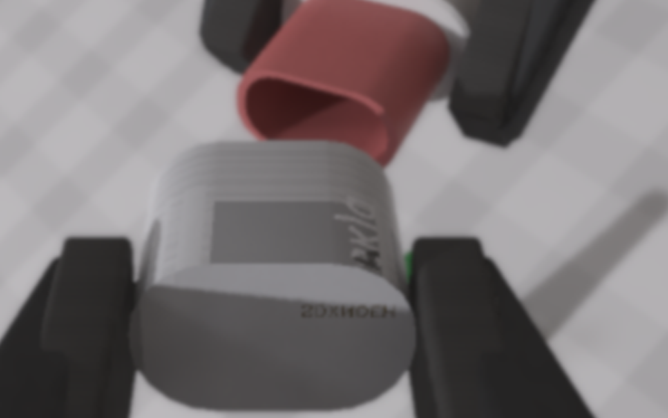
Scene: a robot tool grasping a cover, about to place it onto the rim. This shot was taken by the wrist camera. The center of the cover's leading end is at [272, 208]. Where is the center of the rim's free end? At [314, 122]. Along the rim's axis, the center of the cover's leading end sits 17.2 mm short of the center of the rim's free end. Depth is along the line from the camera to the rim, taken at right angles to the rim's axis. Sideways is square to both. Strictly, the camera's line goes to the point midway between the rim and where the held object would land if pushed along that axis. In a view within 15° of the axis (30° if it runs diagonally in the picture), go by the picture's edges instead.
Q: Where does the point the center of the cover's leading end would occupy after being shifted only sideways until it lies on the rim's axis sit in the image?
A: [252, 209]

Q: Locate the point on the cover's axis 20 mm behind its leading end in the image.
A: [272, 321]

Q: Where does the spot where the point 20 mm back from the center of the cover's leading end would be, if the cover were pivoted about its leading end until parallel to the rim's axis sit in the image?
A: [186, 333]

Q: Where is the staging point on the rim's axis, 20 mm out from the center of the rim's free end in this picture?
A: [241, 225]

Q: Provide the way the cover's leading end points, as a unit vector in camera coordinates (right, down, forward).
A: [0.01, -0.49, 0.87]

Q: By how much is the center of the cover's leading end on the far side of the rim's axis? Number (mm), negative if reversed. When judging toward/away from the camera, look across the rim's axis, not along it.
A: -2

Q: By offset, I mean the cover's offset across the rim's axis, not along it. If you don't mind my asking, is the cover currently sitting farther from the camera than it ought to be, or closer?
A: closer

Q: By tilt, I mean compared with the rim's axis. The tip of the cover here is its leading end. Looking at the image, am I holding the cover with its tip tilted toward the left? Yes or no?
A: Yes

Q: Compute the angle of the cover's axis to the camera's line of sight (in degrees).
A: 33°

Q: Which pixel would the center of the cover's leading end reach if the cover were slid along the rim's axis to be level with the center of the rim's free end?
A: [332, 120]

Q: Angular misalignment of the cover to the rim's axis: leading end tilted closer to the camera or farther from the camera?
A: farther

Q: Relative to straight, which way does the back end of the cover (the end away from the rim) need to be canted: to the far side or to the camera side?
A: Far side

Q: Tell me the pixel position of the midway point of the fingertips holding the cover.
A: [272, 296]

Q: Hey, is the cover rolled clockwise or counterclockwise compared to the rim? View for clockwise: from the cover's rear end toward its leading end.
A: counterclockwise

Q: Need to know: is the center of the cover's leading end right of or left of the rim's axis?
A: right

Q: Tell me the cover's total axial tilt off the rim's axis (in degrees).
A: 27°
